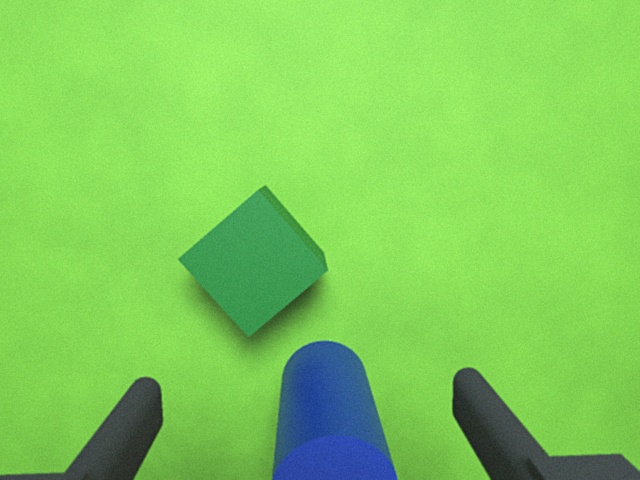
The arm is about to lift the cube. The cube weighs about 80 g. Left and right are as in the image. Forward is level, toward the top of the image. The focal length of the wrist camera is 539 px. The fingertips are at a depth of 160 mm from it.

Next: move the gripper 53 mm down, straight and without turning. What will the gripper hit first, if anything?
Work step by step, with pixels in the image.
Path of the gripper's tip: (308, 400) to (307, 341)
Height above the table: 116 mm to 63 mm
Nothing is in the way.
Answer: Nothing
